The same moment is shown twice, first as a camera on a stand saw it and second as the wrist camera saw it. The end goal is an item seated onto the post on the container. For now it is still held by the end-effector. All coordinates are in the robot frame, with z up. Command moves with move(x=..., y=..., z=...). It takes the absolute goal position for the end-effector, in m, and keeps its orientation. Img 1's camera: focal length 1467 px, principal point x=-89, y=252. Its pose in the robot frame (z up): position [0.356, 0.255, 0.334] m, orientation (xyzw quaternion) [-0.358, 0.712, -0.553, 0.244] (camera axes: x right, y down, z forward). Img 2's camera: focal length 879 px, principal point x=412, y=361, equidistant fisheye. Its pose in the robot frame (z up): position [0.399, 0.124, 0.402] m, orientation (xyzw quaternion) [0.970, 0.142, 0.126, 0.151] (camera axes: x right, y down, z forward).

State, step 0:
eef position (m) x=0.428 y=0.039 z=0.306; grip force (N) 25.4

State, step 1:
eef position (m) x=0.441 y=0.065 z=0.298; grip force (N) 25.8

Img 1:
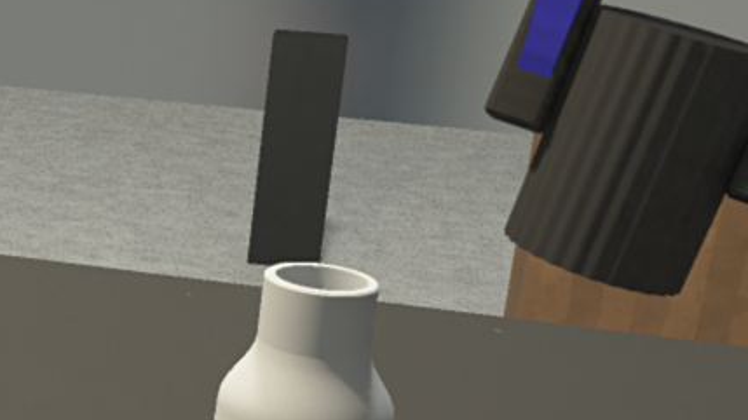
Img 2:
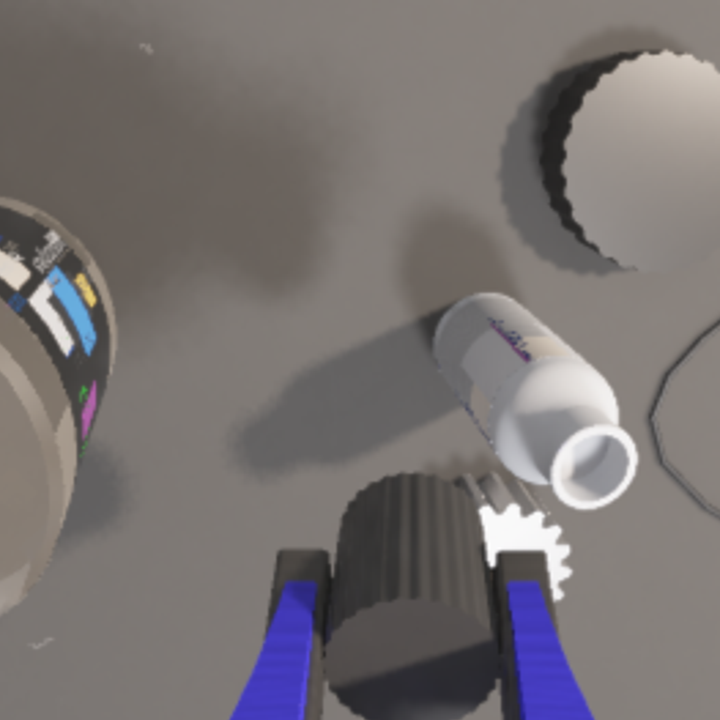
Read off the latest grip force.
25.8 N
